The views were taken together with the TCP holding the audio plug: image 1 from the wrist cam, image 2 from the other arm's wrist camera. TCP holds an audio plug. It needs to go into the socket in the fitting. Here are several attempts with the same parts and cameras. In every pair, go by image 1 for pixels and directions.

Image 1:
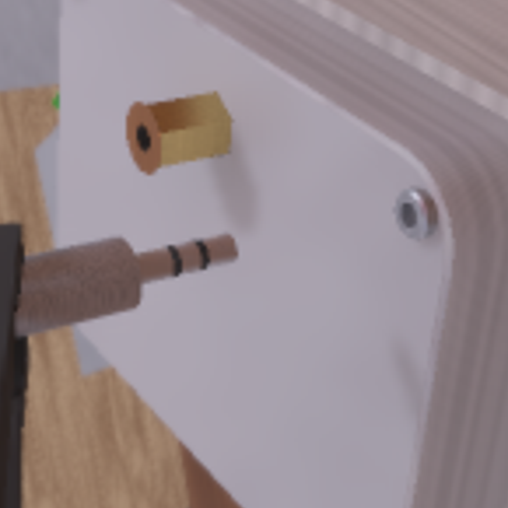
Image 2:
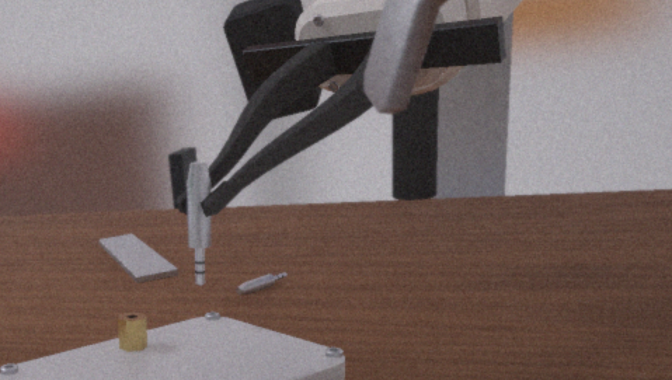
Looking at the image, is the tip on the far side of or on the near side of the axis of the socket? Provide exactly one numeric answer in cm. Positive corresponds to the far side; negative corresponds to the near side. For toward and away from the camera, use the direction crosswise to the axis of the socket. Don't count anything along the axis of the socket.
-2.7

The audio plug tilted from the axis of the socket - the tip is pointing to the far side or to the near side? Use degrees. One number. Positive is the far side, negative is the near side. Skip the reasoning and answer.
0

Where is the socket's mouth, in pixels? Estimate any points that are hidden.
[143, 138]

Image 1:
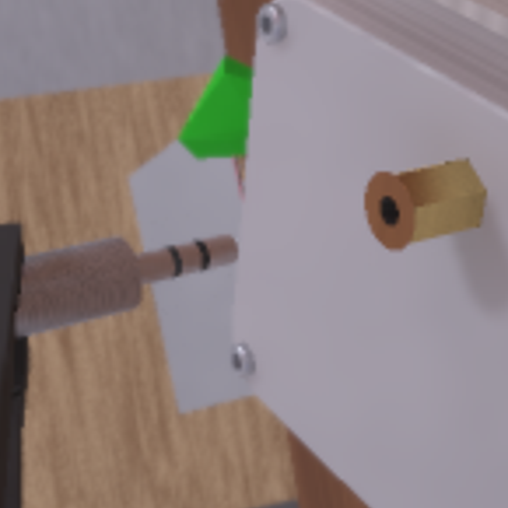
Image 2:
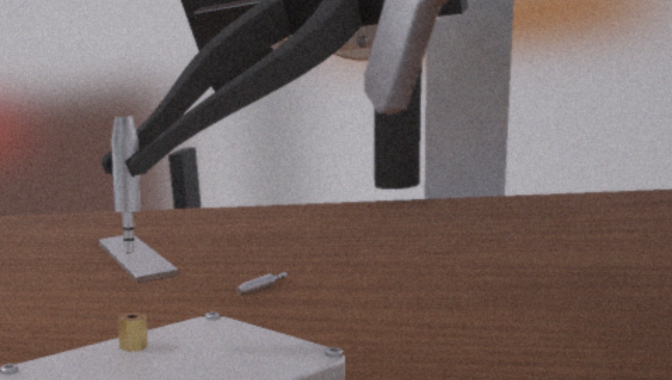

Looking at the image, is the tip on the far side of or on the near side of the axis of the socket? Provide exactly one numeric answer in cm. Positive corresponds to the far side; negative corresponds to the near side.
0.0

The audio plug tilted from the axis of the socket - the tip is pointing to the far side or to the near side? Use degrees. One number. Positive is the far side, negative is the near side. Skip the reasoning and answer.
0

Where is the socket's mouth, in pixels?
[389, 211]

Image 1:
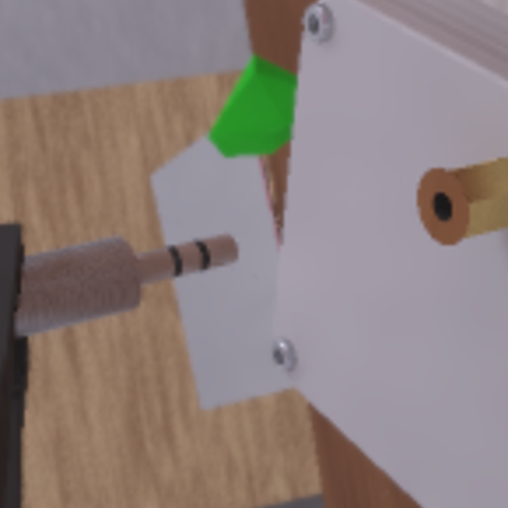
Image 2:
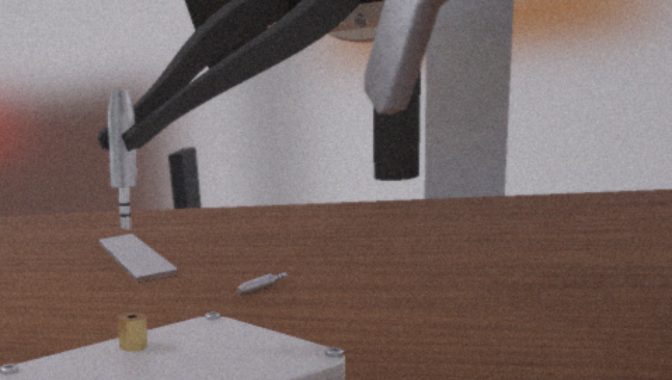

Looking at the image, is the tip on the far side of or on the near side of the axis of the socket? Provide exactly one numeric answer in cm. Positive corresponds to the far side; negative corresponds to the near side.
0.0

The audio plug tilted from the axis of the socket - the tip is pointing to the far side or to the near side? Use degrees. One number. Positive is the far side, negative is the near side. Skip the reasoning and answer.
0

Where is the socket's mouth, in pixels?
[442, 206]
